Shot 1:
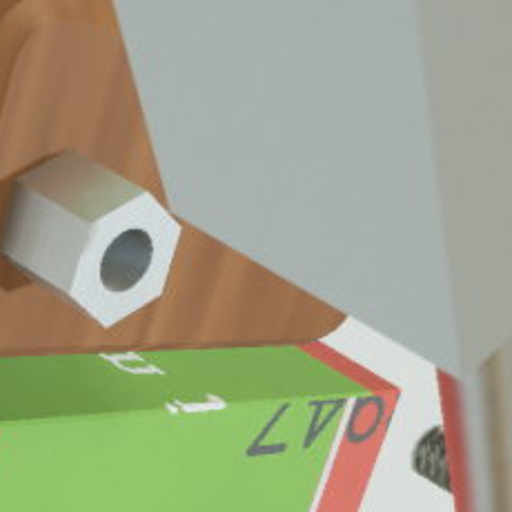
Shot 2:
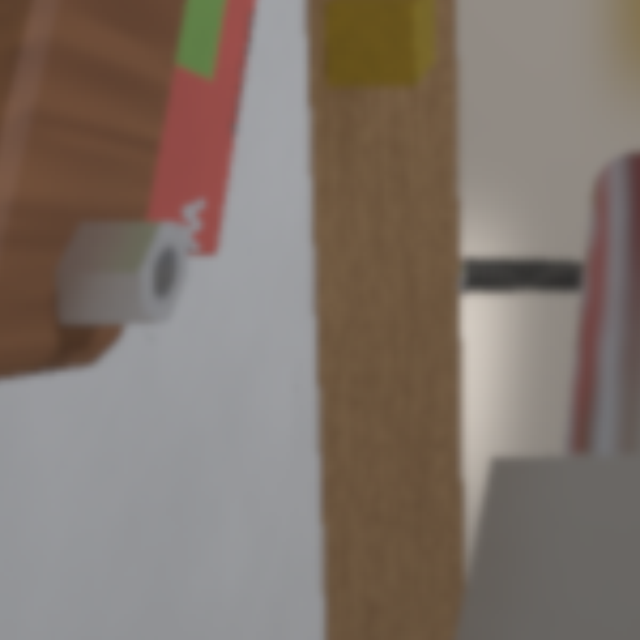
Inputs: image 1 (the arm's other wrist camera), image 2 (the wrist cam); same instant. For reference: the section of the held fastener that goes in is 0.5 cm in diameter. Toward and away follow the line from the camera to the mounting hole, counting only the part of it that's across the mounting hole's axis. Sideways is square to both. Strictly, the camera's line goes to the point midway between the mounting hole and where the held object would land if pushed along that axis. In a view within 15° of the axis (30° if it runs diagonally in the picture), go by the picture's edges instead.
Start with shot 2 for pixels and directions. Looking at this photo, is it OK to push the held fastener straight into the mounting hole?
Yes. It's lined up and straight, so push it straight in.
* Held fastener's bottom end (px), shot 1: [427, 447]
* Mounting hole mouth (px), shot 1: [126, 260]
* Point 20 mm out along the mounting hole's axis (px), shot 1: [280, 353]
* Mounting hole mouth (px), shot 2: [165, 272]
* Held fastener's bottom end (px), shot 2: [462, 275]
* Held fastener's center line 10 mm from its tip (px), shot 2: [540, 275]
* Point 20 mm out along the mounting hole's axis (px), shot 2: [322, 271]
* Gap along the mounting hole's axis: 38.0 mm
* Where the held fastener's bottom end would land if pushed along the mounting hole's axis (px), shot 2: [165, 276]
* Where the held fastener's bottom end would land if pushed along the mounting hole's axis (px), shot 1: [122, 263]
